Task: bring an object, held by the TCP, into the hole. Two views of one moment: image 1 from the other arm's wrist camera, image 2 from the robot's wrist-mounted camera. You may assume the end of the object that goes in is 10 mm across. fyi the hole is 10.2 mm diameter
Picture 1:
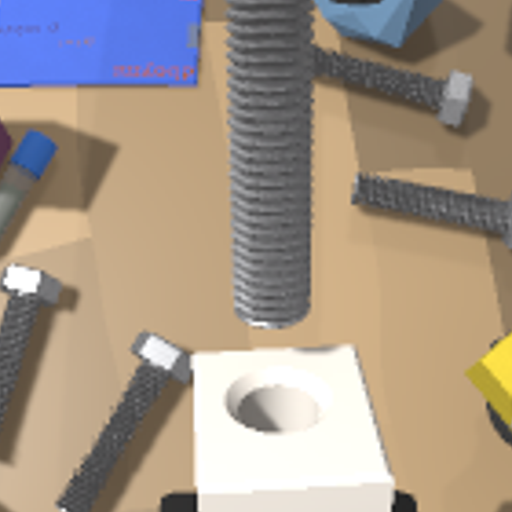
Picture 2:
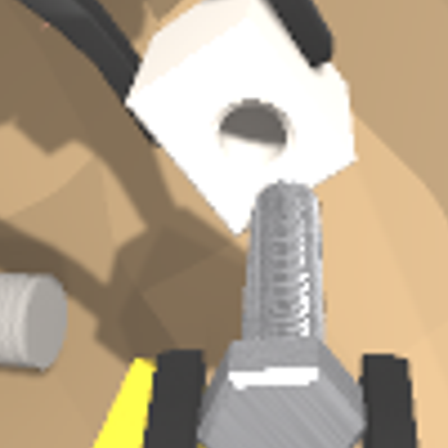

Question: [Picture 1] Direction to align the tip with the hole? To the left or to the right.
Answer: right

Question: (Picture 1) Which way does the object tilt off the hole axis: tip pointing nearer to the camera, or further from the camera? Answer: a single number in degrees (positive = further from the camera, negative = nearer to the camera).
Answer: 0

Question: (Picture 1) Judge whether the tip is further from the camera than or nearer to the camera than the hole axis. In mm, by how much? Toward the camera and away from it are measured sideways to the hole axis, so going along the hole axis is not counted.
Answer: further, 8.9 mm
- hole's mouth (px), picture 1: (278, 399)
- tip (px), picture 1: (272, 309)
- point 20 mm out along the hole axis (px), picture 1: (278, 256)
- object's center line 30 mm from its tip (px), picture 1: (270, 81)
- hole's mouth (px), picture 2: (251, 141)
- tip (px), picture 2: (286, 208)
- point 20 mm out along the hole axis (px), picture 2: (245, 201)
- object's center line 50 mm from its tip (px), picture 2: (281, 423)
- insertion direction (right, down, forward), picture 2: [0.01, -0.46, 0.89]
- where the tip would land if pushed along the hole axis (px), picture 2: (287, 186)
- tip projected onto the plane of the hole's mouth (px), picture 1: (272, 357)
